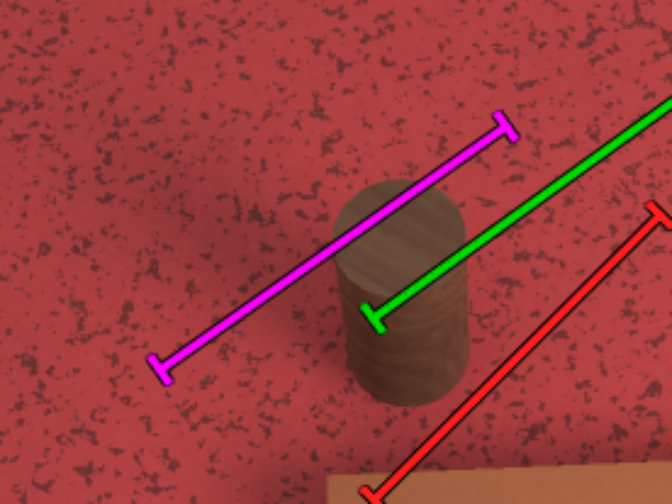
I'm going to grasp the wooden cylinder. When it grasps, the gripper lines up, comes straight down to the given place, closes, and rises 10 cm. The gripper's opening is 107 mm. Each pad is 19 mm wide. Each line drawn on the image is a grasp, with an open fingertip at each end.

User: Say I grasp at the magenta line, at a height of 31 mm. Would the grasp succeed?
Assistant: No.
